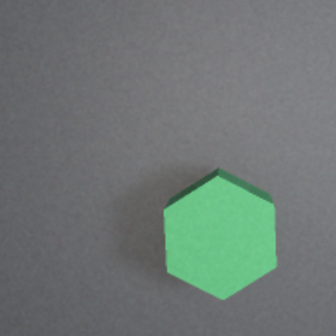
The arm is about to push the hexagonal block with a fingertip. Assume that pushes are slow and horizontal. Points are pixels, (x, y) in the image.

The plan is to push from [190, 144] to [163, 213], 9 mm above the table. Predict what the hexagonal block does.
It slides, and turns counterclockwise by about 25° (seen from above).
